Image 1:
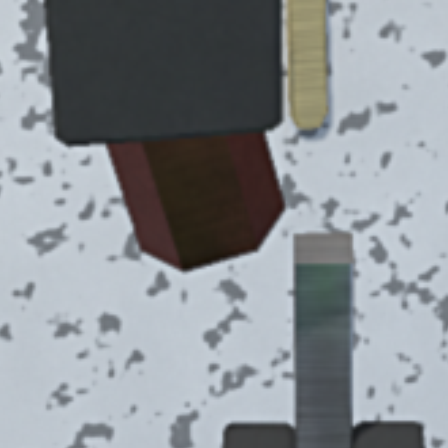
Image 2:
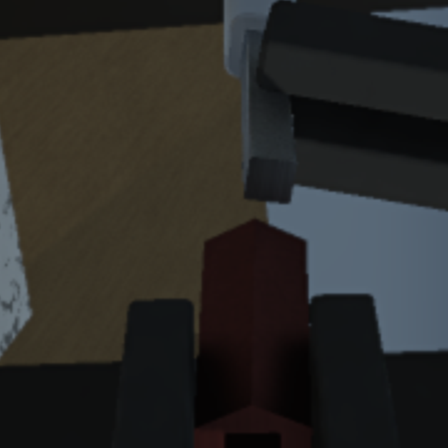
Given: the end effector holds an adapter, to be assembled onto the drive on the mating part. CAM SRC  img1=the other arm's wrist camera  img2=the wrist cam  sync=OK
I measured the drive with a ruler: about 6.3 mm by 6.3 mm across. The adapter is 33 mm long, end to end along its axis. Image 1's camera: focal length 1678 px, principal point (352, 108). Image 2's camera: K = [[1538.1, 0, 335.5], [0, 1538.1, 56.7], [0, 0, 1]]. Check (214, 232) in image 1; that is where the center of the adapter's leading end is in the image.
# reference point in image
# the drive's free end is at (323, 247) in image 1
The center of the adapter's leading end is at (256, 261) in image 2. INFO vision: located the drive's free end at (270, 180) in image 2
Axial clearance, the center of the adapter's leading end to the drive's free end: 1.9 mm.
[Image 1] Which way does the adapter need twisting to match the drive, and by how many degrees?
Clockwise, 9°
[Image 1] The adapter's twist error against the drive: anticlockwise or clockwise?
The twist error is anticlockwise.
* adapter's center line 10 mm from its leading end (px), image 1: (189, 149)
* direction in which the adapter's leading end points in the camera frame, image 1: [0.22, 0.87, 0.43]
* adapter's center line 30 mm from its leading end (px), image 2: (253, 431)
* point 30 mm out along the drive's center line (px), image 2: (277, 293)
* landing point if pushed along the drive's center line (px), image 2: (255, 255)
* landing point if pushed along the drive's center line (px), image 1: (215, 247)
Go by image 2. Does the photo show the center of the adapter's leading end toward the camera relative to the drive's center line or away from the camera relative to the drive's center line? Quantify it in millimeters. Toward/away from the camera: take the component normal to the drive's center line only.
away, 11.0 mm
